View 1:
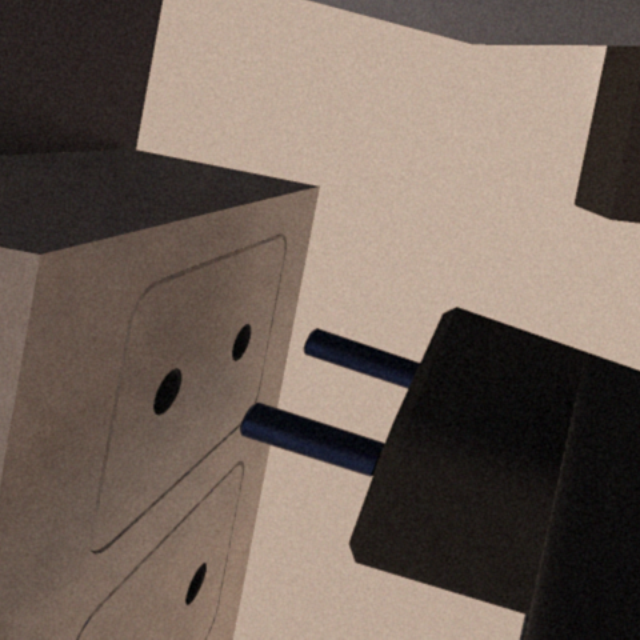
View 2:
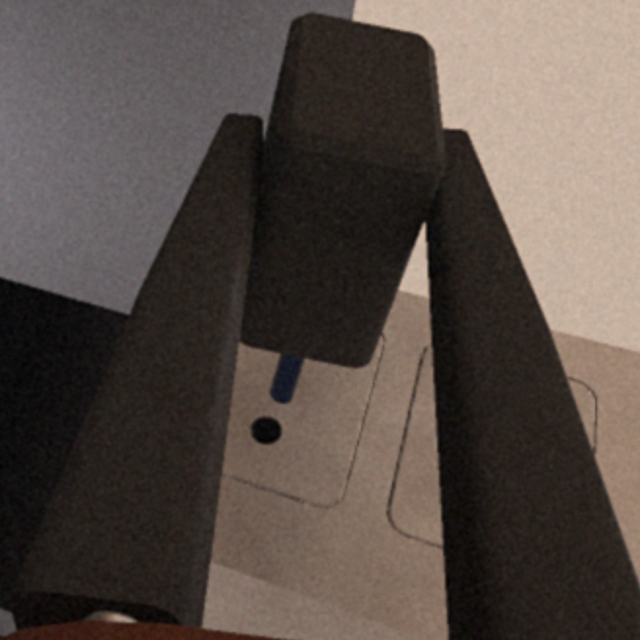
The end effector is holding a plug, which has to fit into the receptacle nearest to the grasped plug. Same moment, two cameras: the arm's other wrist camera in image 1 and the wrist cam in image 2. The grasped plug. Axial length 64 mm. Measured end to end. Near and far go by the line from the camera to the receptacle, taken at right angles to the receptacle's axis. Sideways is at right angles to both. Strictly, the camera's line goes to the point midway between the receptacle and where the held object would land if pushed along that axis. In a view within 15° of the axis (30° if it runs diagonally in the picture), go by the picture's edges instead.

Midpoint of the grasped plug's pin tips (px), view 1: (280, 375)
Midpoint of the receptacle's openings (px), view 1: (208, 364)
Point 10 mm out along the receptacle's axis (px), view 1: (279, 377)
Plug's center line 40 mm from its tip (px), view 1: (539, 460)
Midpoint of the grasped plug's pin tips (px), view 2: (284, 349)
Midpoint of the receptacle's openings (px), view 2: (281, 387)
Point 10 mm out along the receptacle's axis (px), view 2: (282, 353)
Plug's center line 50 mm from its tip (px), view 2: (344, 147)
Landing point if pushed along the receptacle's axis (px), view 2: (283, 383)
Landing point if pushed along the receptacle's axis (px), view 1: (212, 362)
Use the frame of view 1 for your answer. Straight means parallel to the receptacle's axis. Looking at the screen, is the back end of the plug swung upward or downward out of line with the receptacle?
downward
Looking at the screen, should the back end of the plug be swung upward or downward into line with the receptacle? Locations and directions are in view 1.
upward
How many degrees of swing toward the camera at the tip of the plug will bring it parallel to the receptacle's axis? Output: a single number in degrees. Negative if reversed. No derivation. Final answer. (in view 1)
-5.8
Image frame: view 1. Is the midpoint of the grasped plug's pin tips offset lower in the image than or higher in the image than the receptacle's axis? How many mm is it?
0 mm
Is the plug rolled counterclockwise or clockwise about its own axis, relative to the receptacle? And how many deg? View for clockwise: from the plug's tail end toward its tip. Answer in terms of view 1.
Counterclockwise, 12.7 degrees
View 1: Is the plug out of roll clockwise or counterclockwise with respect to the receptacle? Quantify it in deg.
Counterclockwise, 12.7 degrees
